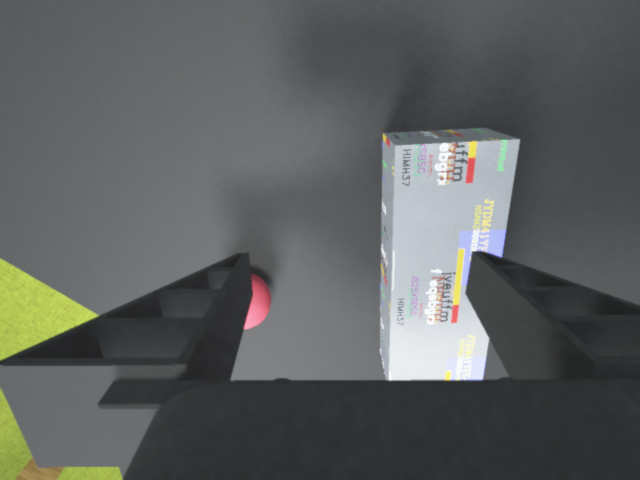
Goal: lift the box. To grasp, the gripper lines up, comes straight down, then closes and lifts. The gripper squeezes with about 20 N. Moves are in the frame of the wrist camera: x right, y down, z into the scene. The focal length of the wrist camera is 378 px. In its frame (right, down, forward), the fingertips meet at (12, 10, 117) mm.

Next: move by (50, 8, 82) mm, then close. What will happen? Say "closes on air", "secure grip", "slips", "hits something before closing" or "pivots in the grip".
secure grip

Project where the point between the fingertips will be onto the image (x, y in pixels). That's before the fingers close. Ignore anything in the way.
(437, 275)

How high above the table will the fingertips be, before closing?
18 mm

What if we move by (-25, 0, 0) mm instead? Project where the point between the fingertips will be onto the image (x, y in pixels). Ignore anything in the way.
(279, 273)

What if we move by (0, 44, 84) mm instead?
(342, 342)

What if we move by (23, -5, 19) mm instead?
(416, 253)

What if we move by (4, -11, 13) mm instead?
(367, 237)

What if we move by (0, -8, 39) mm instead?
(350, 245)

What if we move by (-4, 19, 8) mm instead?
(345, 328)

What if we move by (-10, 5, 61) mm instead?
(324, 273)

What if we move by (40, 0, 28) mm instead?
(456, 266)
